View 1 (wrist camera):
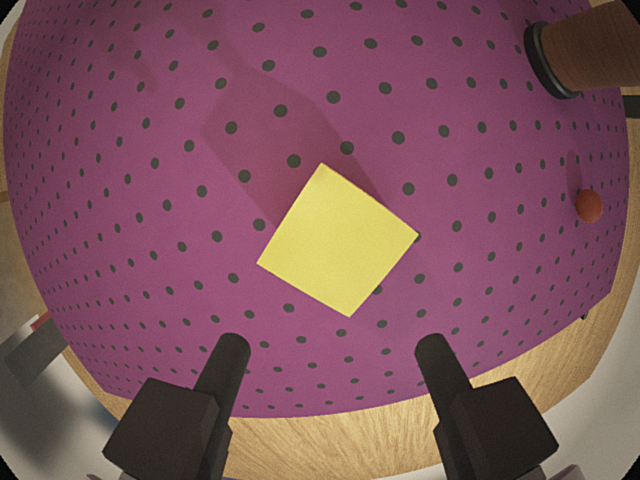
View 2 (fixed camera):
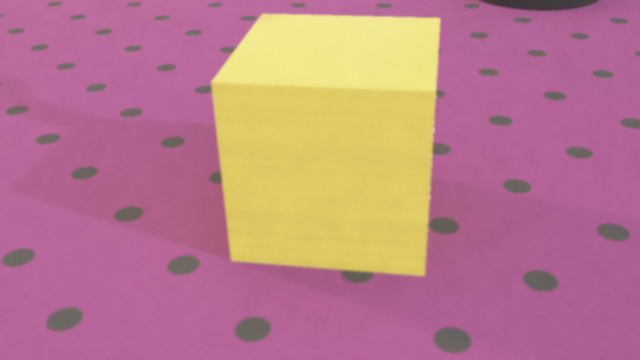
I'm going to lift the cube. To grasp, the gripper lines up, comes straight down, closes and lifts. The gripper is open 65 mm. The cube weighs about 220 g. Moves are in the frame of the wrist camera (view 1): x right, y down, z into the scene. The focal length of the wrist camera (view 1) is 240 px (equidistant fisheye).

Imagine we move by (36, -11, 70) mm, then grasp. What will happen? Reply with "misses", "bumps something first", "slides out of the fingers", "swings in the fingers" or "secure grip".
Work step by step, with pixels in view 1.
Open fingertips: (334, 287) and (425, 285)
Their height above the table: 40 mm
Way in: a finger hits the cube at (324, 297).
Answer: bumps something first
